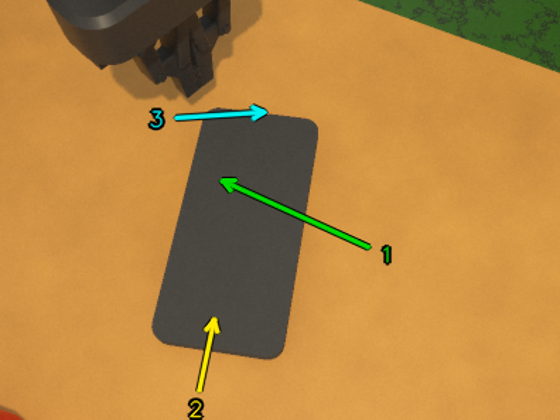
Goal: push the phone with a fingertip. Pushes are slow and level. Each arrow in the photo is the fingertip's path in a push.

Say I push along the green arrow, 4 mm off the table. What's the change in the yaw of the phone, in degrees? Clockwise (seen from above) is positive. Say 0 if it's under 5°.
-36

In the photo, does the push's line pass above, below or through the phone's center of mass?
Above it

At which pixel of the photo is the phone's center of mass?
[241, 224]

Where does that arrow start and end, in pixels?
From [368, 247] to [222, 180]
